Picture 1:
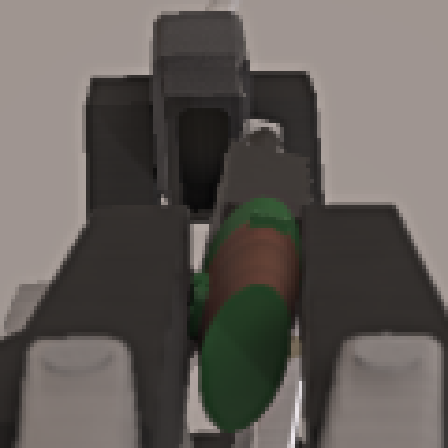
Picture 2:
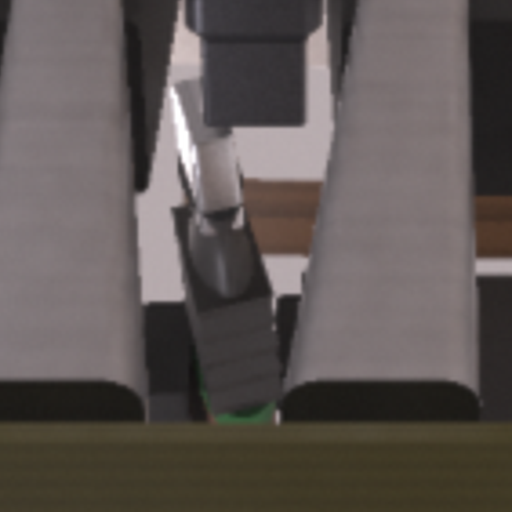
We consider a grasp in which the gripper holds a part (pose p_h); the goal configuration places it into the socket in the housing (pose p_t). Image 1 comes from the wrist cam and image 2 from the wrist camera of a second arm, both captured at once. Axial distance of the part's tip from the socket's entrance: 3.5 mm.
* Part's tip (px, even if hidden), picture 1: x=253, y=166
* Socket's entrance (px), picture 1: x=204, y=160
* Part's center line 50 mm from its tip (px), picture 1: x=244, y=348
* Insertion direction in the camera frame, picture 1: [-0.07, -0.50, 0.87]
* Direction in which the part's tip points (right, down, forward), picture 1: [0.01, -0.45, 0.89]
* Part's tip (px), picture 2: x=201, y=108
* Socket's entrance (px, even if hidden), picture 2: x=256, y=82
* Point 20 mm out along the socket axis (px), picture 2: x=258, y=233
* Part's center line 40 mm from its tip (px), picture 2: x=235, y=371
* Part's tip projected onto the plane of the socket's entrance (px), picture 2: x=200, y=80
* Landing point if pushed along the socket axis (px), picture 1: x=251, y=156
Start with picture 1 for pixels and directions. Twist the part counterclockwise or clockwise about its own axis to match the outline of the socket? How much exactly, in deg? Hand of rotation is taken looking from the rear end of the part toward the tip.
Counterclockwise, 14.2°
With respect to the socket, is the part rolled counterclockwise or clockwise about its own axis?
Clockwise
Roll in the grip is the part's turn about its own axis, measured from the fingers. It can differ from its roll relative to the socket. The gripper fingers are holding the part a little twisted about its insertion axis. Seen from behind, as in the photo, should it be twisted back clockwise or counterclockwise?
Counterclockwise
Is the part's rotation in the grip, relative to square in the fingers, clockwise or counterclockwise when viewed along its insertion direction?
Clockwise
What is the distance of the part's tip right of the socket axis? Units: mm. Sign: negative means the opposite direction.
6.0
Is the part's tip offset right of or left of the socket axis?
Right
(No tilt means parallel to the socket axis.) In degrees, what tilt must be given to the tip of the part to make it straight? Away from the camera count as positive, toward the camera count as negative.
-3.6°
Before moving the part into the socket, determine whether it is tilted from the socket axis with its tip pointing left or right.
Right
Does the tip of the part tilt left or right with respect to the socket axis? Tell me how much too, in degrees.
Right, 3.9°
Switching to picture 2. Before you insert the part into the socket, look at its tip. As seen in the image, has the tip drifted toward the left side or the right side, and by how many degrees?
The left side, 4.3 degrees
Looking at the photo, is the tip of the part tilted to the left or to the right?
To the left.
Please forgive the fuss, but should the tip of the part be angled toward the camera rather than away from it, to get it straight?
No
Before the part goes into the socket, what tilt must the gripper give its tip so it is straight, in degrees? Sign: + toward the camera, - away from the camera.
-3.1°
